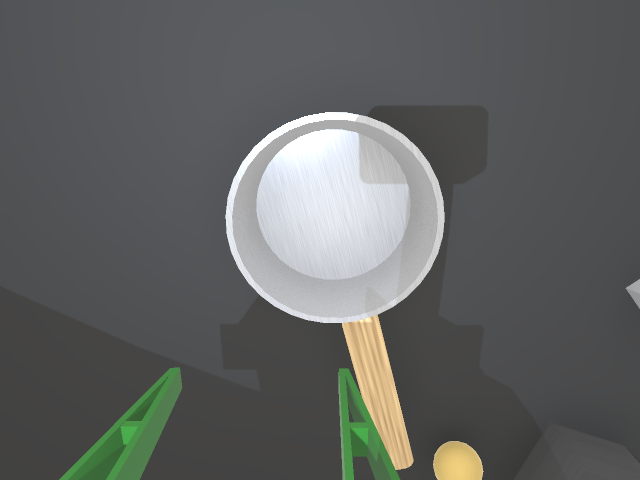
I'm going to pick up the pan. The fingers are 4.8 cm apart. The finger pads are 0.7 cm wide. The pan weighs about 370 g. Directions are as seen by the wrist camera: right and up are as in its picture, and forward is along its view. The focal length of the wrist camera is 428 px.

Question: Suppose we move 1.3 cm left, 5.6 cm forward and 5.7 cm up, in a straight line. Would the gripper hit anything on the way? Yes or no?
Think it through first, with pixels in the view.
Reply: Path of the gripper's tip: (259, 378) to (247, 205)
Height above the table: 15.5 cm to 8.4 cm
Nothing is in the way.
Answer: No
